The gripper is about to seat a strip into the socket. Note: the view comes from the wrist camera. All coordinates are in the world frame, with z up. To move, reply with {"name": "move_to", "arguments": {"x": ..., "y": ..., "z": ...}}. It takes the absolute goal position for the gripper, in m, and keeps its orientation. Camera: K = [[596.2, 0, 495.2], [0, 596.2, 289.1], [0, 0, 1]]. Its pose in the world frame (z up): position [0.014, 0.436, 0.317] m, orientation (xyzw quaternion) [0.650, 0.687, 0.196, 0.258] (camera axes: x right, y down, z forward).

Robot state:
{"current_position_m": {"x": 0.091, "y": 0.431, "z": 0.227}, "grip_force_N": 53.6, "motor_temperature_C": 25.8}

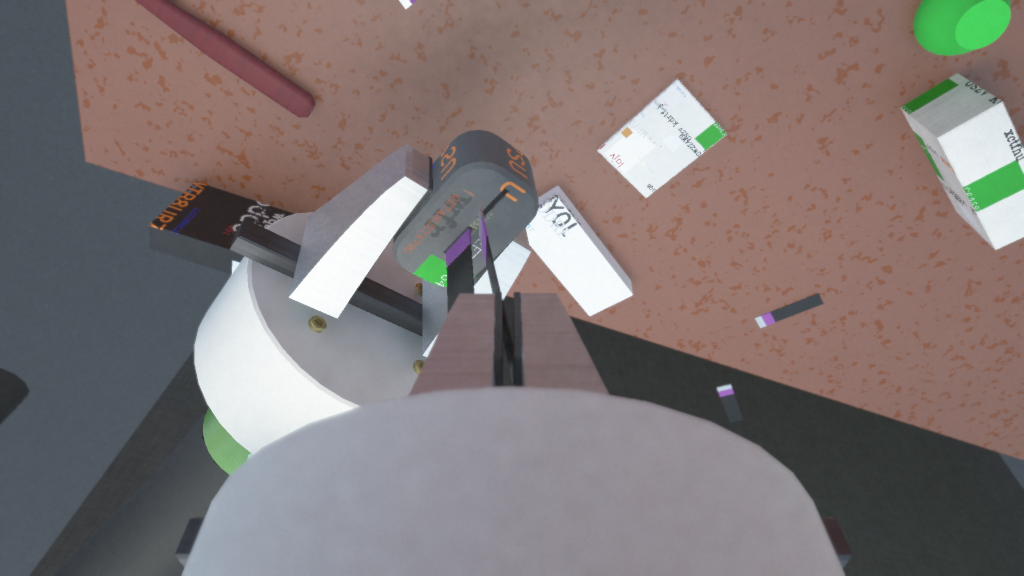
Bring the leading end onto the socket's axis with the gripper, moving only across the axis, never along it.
{"name": "move_to", "arguments": {"x": 0.095, "y": 0.435, "z": 0.226}}
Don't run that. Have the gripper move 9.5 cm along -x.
{"name": "move_to", "arguments": {"x": -0.004, "y": 0.431, "z": 0.227}}
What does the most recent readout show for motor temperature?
25.8 C
